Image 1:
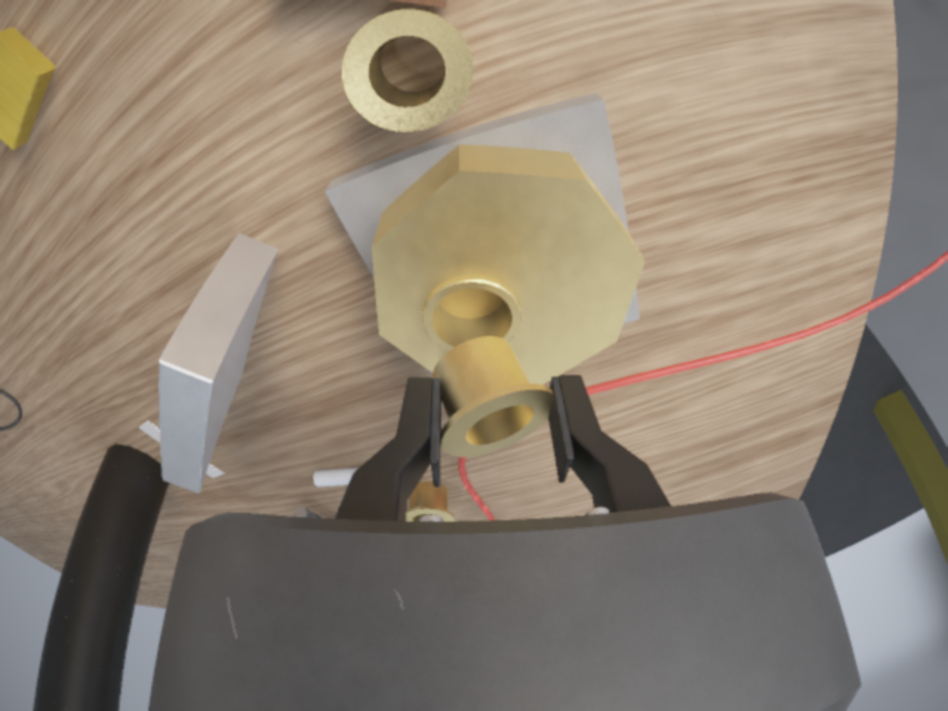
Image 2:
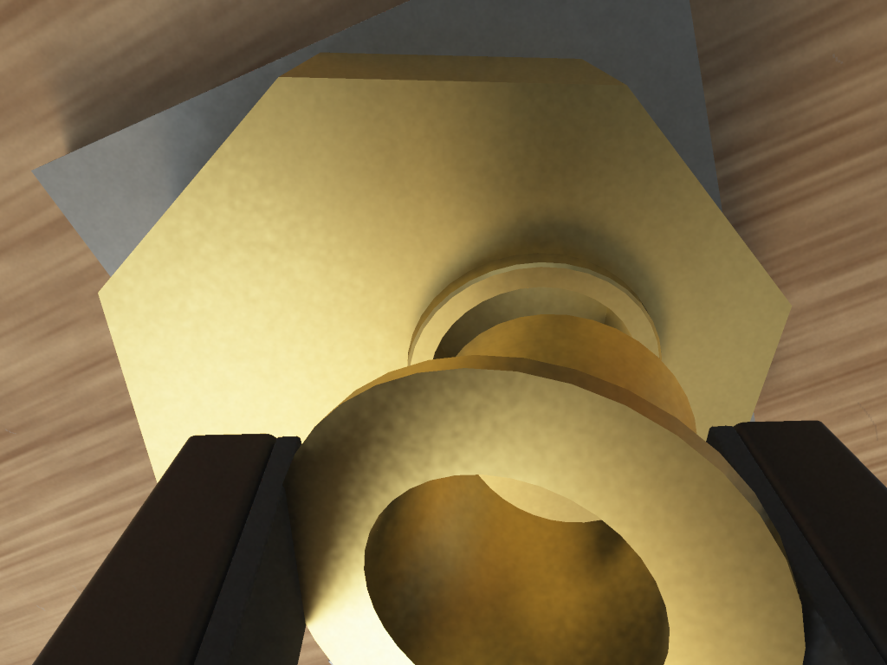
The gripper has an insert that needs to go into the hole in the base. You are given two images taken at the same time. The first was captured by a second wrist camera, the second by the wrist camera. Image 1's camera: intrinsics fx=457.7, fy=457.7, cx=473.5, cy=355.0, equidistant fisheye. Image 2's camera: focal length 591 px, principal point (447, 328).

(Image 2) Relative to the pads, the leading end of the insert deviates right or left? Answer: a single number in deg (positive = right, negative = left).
19

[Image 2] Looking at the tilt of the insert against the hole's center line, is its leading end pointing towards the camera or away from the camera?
away

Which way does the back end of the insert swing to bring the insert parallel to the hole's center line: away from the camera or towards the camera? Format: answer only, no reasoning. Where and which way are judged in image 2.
away

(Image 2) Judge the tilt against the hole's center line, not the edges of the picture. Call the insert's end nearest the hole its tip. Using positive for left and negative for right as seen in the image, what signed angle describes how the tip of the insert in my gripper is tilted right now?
-16°

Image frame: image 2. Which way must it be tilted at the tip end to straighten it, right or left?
left

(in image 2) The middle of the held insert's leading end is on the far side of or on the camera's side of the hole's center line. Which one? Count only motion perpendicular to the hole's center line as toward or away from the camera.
camera's side

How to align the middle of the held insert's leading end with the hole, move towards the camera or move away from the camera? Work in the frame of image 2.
away

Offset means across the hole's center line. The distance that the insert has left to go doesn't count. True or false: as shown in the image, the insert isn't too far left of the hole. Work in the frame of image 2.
True

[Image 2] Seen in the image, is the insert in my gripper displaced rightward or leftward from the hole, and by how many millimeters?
Rightward, 1.2 mm
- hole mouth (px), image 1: (472, 320)
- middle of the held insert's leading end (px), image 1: (472, 364)
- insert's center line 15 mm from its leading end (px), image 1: (490, 403)
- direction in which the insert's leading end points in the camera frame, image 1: [-0.35, -0.76, 0.54]
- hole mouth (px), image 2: (533, 380)
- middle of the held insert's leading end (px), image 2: (557, 436)
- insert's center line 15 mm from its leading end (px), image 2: (528, 530)
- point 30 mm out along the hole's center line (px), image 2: (577, 581)
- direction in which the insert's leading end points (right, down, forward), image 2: [0.32, -0.35, 0.88]
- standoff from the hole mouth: 16.2 mm
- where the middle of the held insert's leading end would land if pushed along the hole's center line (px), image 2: (536, 351)
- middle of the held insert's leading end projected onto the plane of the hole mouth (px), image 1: (471, 330)

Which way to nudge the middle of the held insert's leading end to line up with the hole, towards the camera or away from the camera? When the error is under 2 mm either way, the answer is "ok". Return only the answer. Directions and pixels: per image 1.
towards

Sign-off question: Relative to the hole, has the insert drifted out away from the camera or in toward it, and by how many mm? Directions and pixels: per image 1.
Out away from the camera, 4.5 mm
